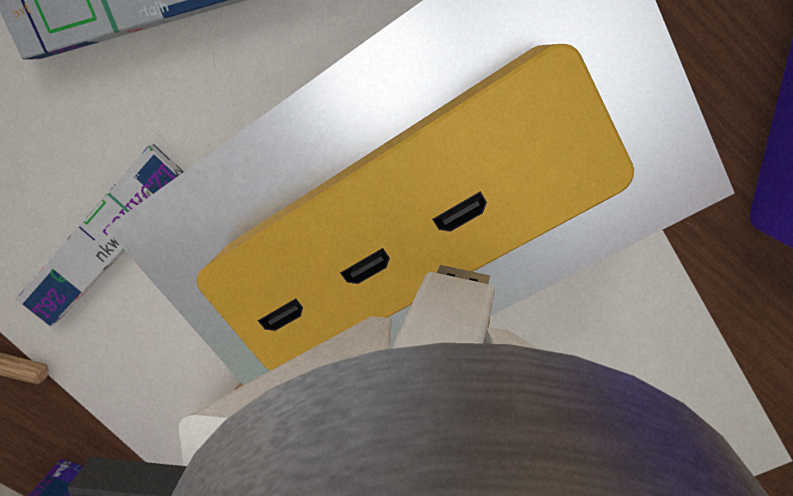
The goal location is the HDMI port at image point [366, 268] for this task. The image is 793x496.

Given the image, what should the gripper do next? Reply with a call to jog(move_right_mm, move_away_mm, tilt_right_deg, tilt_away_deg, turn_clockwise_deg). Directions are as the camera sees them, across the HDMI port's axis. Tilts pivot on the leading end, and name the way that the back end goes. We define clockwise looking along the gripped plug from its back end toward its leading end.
jog(-28.0, 2.4, 14, -7, -38)
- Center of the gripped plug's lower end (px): [463, 276]
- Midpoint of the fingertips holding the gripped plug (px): [436, 337]
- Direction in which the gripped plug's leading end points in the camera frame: [0.30, -0.46, 0.84]
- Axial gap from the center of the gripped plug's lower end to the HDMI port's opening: 7.7 mm
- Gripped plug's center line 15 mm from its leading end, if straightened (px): [468, 301]
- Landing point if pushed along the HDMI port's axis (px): [461, 265]
